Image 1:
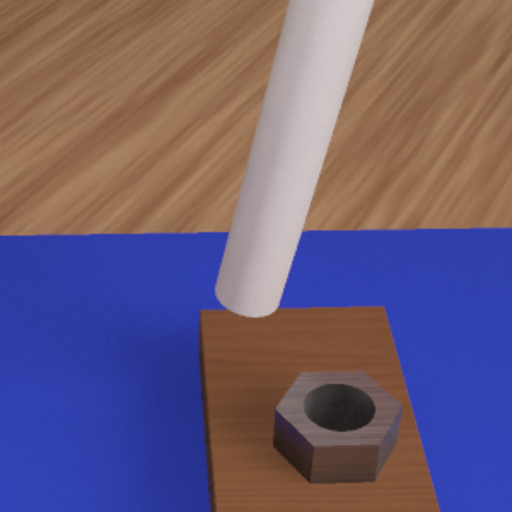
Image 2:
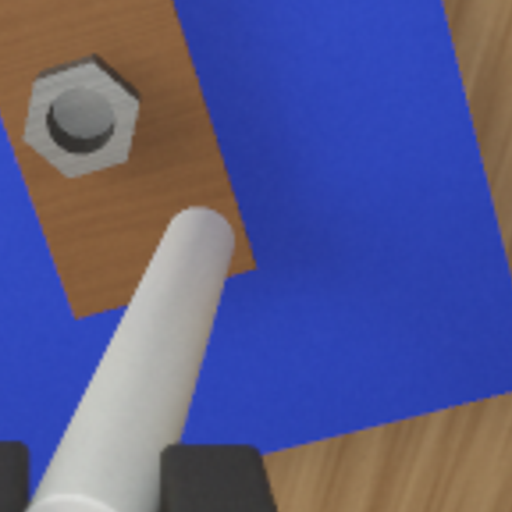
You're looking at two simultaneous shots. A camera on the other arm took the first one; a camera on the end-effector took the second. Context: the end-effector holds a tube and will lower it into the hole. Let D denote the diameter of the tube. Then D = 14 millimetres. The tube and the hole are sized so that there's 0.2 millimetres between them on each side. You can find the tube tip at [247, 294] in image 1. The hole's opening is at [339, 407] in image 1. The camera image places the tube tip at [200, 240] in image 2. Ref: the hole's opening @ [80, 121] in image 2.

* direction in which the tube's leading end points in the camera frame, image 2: [0.26, -0.22, 0.94]
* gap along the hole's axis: 5.8 mm
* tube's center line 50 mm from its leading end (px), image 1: [307, 84]
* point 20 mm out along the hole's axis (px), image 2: [73, 148]
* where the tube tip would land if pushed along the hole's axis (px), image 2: [198, 229]
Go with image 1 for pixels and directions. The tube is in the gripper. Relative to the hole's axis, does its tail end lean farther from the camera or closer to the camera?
closer
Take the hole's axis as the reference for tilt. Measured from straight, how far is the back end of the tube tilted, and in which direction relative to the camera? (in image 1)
3°, toward the camera
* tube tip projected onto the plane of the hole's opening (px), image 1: [246, 317]
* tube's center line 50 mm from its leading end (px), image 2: [156, 353]
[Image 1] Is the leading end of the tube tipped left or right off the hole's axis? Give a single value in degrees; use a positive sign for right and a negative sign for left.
-11
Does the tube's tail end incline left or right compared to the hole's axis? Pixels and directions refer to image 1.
right
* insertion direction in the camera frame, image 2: [0.07, -0.24, 0.97]
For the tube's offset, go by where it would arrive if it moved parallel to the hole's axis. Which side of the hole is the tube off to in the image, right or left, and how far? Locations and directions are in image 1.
Left, 20.5 mm
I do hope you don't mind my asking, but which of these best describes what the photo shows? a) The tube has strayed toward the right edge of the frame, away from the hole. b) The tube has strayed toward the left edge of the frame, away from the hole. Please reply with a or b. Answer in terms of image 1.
b
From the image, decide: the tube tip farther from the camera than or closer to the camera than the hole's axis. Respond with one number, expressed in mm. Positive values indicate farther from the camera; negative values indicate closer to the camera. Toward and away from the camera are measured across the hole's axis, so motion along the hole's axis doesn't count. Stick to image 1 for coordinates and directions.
27.1
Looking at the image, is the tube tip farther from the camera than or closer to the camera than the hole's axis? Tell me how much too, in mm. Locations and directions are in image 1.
farther, 27.1 mm
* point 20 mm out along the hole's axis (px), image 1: [348, 326]
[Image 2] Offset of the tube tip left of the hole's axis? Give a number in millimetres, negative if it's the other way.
-24.7
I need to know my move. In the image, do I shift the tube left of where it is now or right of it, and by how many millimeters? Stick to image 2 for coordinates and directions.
Left of it, 24.7 mm
